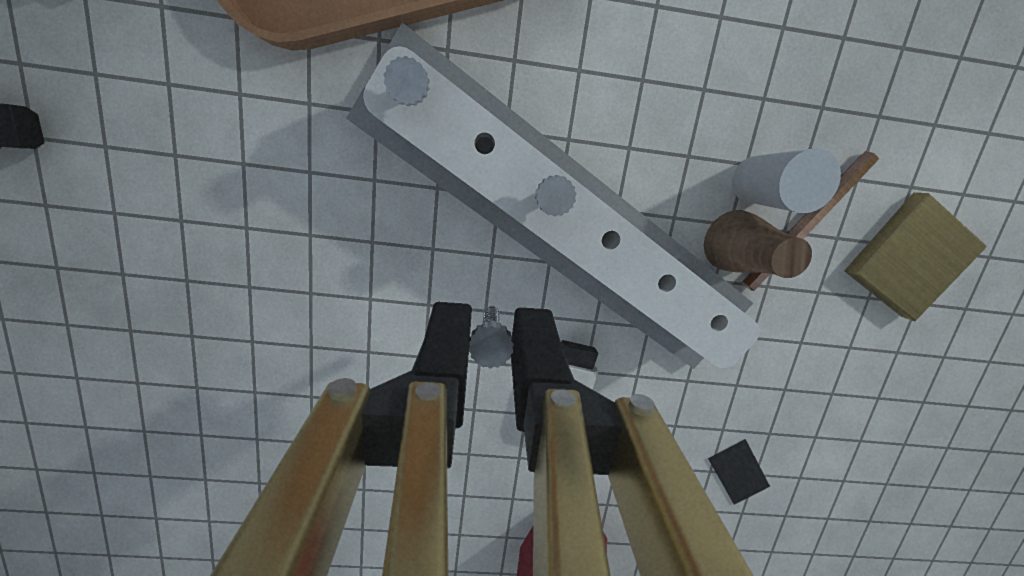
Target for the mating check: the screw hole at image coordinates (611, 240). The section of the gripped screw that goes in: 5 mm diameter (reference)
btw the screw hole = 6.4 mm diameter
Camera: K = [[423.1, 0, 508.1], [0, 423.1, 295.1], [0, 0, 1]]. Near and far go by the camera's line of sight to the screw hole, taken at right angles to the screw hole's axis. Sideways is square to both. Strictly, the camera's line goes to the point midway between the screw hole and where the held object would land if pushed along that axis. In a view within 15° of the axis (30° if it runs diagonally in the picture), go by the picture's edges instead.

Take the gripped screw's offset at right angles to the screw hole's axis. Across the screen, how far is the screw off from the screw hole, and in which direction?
46.7 mm to the left
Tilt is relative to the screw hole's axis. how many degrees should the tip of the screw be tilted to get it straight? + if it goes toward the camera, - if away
+3°
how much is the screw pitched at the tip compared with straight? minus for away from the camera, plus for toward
-3°
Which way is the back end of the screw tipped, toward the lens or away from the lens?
Toward the lens
